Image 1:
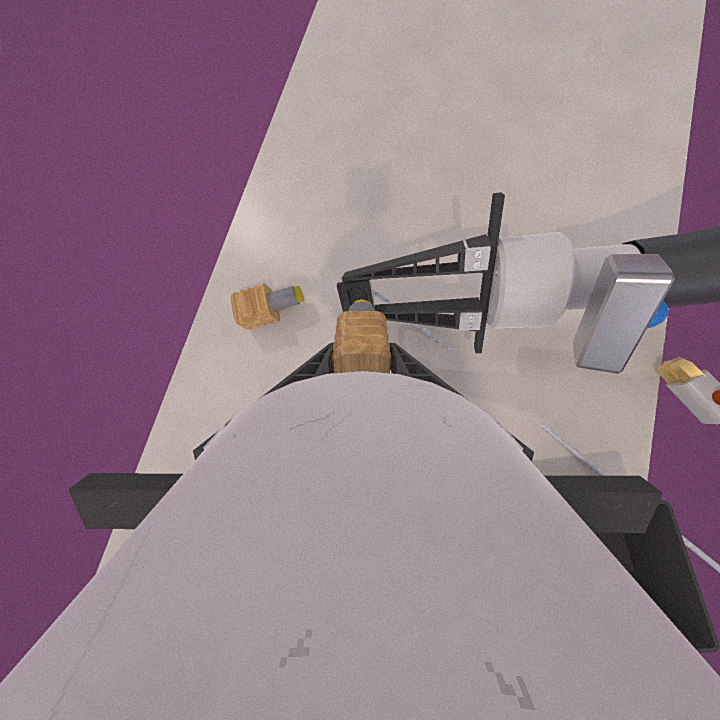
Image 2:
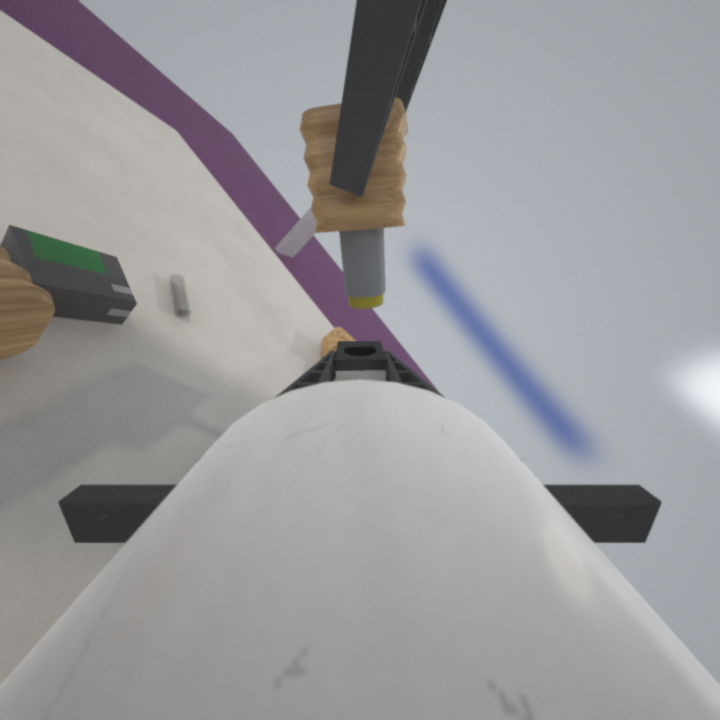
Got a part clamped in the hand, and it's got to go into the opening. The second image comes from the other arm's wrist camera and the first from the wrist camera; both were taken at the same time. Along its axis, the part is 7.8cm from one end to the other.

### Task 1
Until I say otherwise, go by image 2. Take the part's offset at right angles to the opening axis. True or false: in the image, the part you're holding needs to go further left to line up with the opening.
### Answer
True
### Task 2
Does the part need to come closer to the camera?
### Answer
No.
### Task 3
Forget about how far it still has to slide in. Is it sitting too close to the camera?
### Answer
Yes
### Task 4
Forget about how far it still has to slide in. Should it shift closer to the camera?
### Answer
No
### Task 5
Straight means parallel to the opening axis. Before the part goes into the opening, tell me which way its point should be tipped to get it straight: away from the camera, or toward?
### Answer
Toward
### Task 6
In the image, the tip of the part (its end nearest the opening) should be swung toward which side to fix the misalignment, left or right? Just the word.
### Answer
left
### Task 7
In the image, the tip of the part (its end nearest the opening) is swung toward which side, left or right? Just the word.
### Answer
right
